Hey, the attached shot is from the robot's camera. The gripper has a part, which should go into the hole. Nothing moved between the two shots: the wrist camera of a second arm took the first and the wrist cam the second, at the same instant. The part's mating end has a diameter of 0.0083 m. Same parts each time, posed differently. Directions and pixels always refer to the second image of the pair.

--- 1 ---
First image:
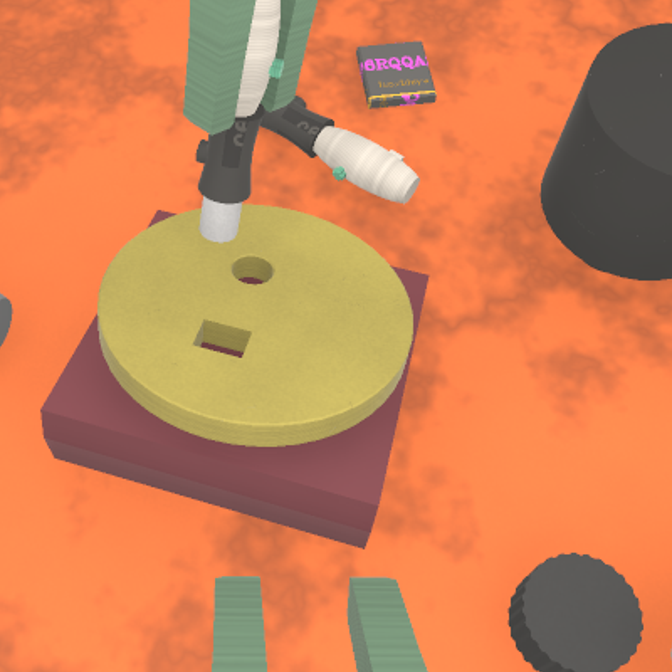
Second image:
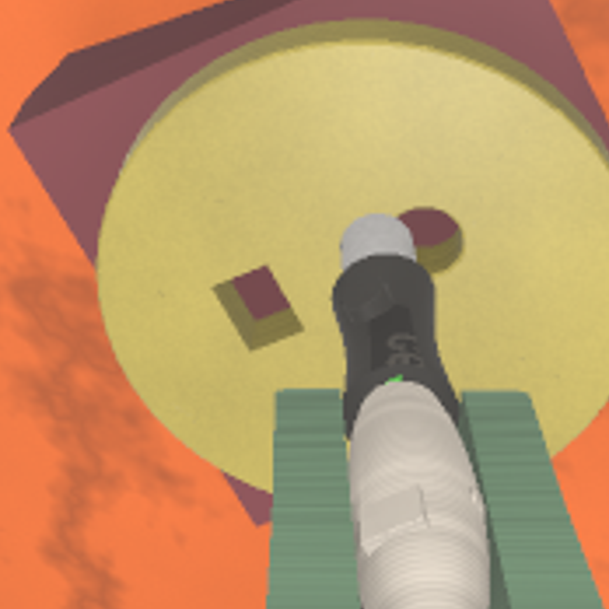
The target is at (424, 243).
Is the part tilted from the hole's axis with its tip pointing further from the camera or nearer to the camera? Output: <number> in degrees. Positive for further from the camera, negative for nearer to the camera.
-0.2
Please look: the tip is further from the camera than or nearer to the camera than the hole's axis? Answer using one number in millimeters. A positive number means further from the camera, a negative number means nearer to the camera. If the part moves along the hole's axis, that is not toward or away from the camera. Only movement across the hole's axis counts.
-6.1
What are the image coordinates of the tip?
(376, 243)
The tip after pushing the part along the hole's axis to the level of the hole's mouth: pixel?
(377, 198)
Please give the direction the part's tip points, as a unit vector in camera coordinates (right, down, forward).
[-0.02, -0.35, 0.94]

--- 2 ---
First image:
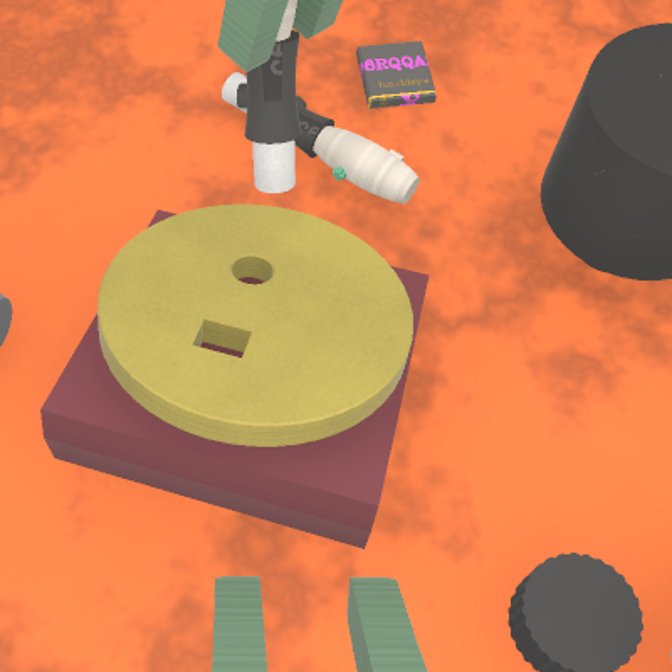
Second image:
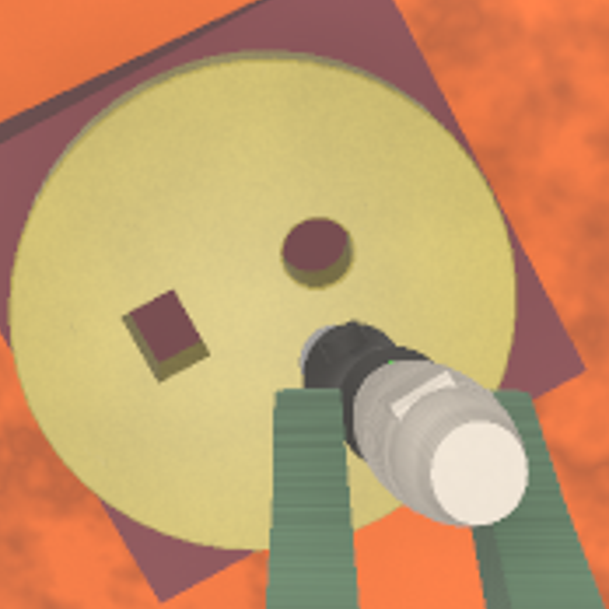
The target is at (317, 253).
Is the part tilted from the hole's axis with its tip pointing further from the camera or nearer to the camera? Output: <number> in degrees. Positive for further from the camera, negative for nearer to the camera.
12.1
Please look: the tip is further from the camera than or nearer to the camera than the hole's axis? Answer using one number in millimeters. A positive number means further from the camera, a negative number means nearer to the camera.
3.7
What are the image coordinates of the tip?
(334, 361)
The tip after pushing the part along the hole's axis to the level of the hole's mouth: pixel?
(310, 284)
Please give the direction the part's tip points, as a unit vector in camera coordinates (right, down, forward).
[-0.16, 0.13, 0.98]

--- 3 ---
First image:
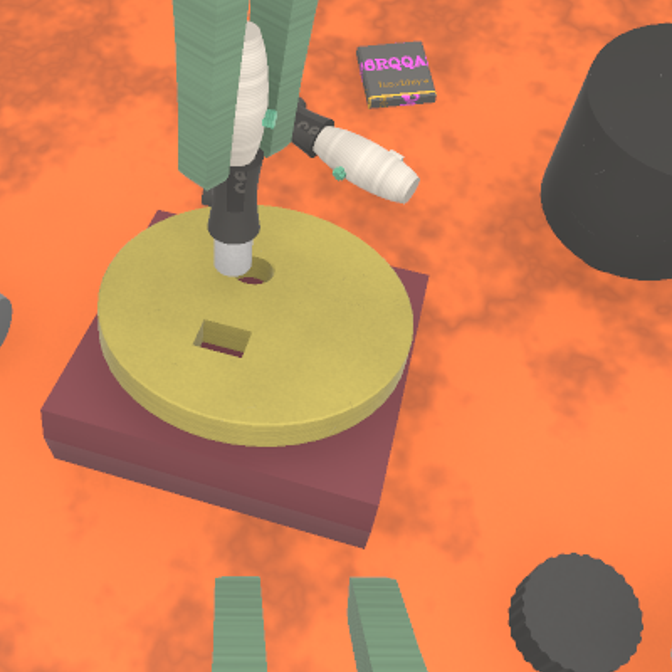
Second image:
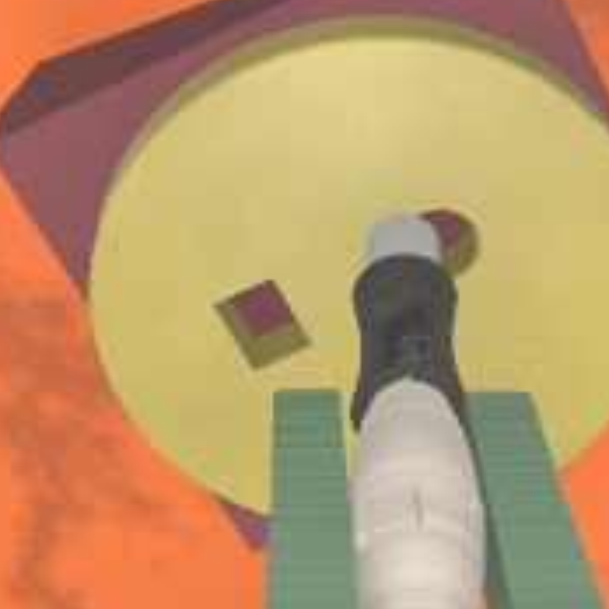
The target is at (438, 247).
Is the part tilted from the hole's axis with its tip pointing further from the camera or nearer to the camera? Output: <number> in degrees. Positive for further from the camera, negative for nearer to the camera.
0.8
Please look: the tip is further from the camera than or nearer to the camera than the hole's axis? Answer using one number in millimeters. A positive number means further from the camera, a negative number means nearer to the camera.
-3.0
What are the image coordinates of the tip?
(402, 244)
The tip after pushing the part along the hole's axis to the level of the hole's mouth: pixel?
(400, 231)
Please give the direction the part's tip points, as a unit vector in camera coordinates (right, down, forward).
[0.05, -0.35, 0.94]

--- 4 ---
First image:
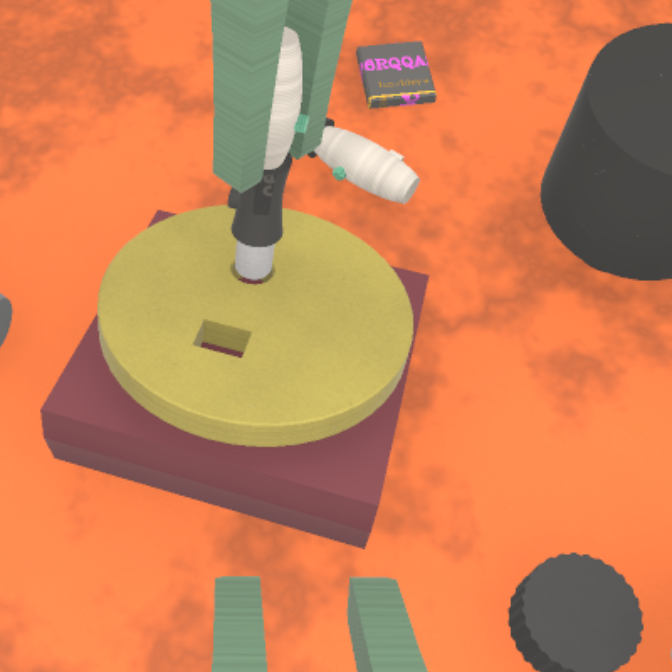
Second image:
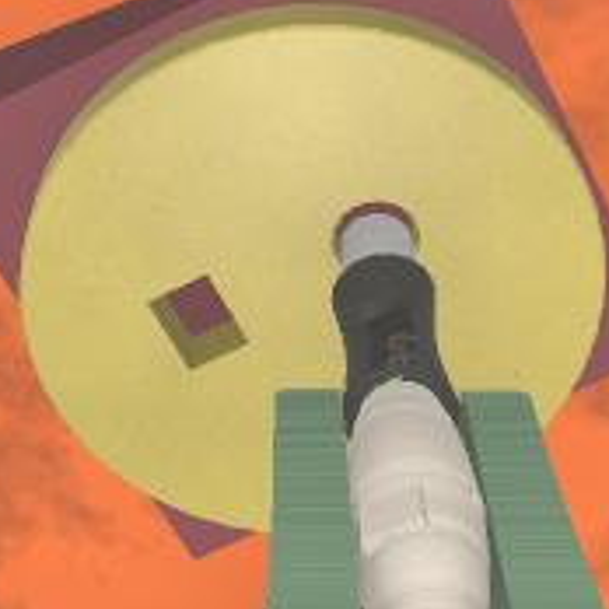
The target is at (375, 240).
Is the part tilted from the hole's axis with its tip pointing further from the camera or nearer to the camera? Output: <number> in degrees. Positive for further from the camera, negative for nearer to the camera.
-0.6
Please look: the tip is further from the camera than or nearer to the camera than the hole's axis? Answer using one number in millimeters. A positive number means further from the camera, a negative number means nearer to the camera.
0.1
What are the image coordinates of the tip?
(376, 243)
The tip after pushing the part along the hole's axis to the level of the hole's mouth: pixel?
(375, 241)
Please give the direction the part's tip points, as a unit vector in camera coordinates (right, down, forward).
[-0.02, -0.35, 0.94]

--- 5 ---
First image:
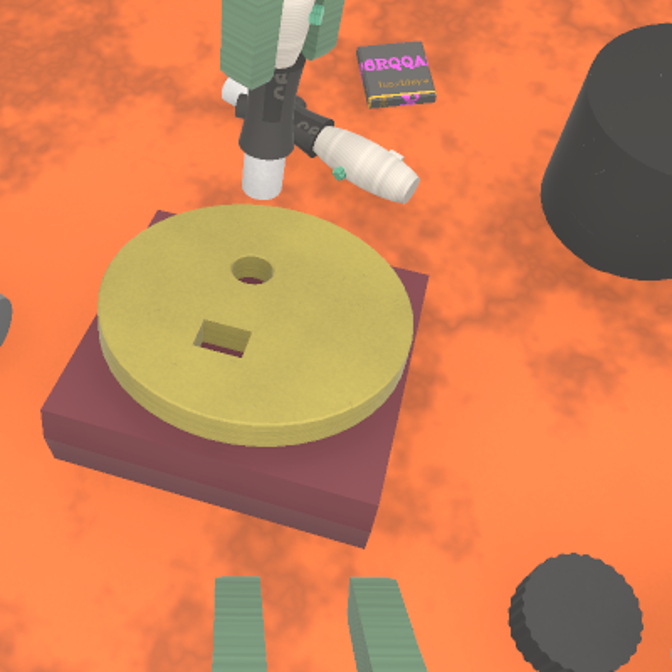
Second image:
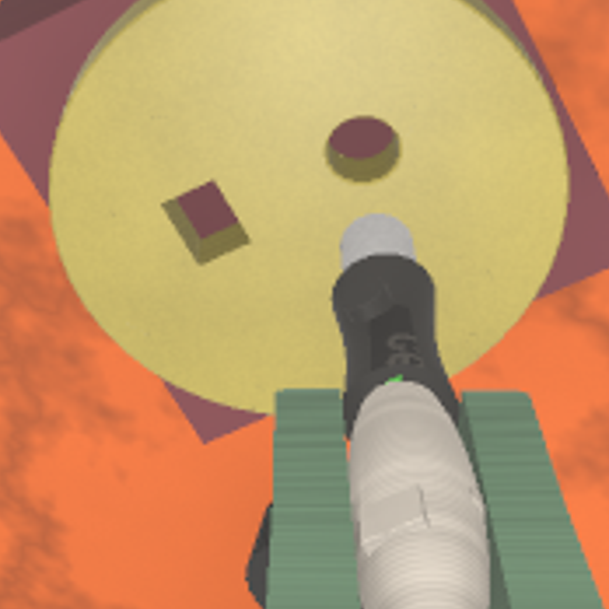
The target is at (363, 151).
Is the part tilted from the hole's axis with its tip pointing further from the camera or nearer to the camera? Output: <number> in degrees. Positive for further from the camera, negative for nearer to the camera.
0.0
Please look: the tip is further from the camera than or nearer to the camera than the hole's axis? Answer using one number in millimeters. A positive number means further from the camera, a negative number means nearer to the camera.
0.0
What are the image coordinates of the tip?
(376, 243)
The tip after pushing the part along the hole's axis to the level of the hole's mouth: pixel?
(363, 151)
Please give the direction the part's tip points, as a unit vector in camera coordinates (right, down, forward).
[-0.02, -0.35, 0.94]
